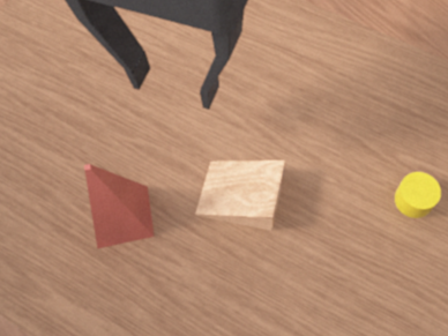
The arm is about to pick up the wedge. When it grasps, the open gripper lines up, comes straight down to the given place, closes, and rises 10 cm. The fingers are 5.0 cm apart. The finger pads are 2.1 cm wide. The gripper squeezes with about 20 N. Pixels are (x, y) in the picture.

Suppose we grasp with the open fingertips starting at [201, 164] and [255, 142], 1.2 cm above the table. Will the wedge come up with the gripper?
No
